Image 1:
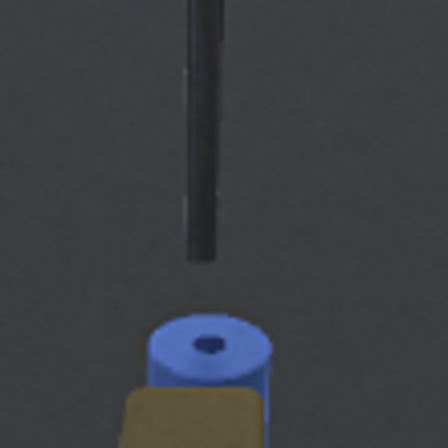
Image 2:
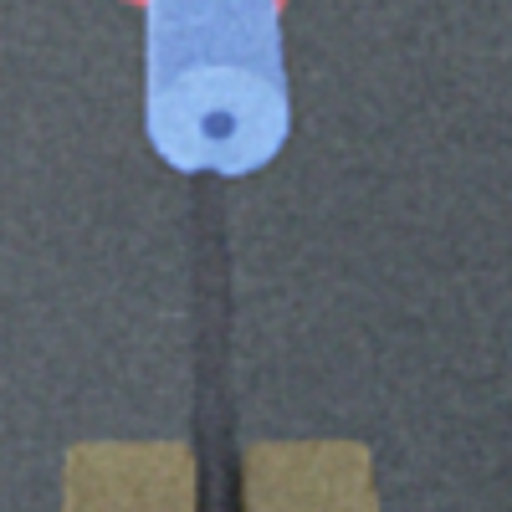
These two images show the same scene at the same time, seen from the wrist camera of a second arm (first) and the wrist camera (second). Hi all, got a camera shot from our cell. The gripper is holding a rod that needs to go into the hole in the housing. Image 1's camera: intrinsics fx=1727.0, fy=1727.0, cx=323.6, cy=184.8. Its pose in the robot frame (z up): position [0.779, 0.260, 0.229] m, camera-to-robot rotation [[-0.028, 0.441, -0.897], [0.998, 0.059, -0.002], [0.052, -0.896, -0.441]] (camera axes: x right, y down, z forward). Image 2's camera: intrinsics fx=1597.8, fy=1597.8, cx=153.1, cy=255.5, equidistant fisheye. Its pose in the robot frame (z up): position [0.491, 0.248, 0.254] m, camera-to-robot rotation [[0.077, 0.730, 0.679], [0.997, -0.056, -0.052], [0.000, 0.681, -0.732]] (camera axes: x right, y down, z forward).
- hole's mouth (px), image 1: (209, 344)
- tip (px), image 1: (200, 255)
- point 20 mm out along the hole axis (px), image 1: (213, 198)
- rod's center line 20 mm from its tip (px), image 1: (203, 103)
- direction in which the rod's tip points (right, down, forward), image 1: [-0.05, 0.89, 0.45]
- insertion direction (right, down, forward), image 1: [-0.05, 0.90, 0.44]
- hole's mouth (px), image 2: (218, 124)
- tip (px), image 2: (205, 181)
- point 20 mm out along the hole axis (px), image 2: (224, 250)
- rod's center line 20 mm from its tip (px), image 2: (210, 320)
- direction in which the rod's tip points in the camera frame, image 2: [0.00, -0.68, 0.73]
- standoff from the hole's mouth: 11.4 mm
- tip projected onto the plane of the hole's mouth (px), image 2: (203, 112)
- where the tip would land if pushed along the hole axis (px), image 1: (198, 336)
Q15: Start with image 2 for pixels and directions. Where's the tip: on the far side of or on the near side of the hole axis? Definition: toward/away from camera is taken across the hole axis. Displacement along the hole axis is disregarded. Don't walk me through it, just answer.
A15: near side
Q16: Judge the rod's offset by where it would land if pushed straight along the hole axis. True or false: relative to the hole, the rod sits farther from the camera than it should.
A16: False
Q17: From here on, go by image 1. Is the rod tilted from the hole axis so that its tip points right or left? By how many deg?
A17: 0°
